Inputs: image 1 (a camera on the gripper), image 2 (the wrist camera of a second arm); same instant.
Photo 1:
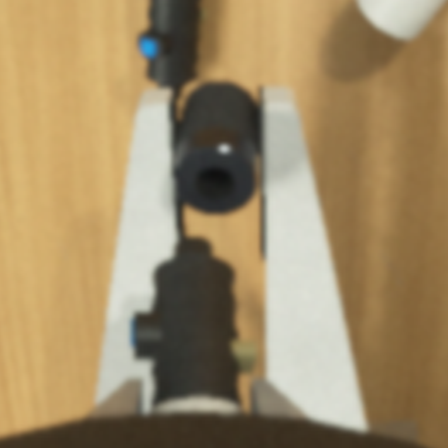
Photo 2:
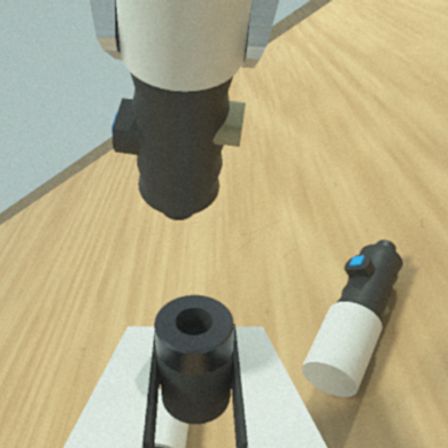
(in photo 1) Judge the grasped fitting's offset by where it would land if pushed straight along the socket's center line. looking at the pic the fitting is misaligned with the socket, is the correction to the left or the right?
to the right
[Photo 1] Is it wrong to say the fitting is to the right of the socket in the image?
Yes
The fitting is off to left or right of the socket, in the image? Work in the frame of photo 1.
Left
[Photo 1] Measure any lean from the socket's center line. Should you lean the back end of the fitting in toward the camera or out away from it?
toward
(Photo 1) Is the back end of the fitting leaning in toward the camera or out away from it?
away
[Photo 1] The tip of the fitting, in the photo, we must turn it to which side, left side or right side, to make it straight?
right
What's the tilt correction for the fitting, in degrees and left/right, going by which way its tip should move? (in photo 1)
5.3° right
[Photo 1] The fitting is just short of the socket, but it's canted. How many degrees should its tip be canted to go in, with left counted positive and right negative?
-5.3°
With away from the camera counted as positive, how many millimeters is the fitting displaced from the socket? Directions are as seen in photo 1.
-4.5 mm
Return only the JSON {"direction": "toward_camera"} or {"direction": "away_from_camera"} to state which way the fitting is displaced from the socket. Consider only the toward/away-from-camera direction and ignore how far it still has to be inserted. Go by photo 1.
{"direction": "toward_camera"}
